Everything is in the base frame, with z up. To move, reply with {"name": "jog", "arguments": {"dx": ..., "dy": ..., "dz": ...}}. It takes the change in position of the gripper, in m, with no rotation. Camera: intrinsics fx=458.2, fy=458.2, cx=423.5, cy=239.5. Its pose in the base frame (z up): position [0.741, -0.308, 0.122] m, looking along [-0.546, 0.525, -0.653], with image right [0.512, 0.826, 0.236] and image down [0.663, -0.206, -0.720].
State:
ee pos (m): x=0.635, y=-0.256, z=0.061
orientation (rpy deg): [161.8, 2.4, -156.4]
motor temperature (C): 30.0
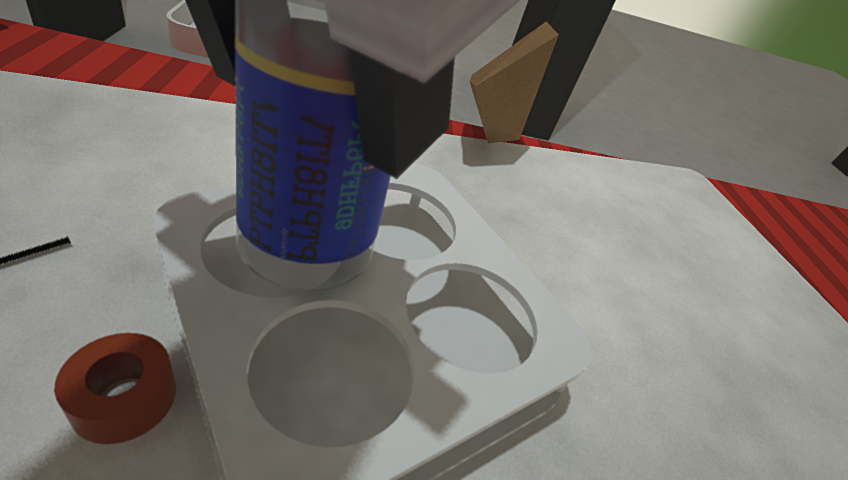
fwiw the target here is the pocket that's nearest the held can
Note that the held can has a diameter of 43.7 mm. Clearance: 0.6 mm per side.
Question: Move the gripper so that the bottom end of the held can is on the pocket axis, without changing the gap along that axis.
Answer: {"name": "jog", "arguments": {"dx": -0.006, "dy": -0.009, "dz": 0.000}}
